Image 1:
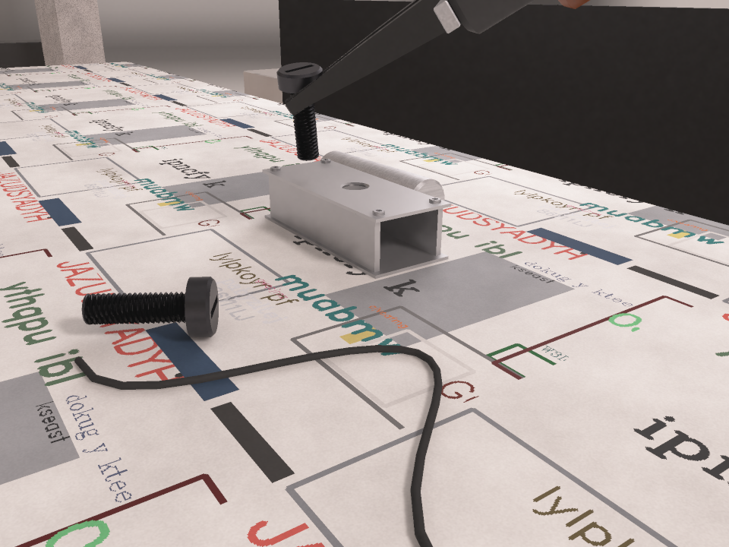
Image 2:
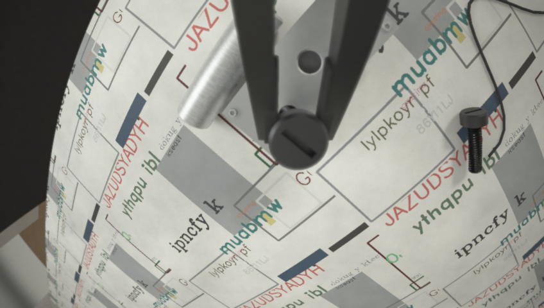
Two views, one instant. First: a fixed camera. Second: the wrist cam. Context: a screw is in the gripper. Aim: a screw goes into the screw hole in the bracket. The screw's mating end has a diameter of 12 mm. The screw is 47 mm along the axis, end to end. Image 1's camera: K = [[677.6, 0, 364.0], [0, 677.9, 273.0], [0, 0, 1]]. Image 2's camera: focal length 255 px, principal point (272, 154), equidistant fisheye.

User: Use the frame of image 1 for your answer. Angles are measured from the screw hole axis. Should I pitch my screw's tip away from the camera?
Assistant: No.
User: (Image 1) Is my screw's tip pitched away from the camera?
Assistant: Yes.
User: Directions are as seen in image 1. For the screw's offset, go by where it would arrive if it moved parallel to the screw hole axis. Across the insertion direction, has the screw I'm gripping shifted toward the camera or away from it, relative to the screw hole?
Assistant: It has shifted away from the camera.
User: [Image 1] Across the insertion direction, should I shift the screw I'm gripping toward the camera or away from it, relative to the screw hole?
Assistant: I should shift it toward the camera.
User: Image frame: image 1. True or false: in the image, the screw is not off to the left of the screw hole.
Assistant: False
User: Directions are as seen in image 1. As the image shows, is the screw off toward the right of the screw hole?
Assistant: No
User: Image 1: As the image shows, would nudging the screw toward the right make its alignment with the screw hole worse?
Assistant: No
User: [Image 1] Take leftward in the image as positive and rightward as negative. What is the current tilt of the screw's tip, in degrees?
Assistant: -3.5°
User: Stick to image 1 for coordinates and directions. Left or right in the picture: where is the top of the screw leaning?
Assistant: Left
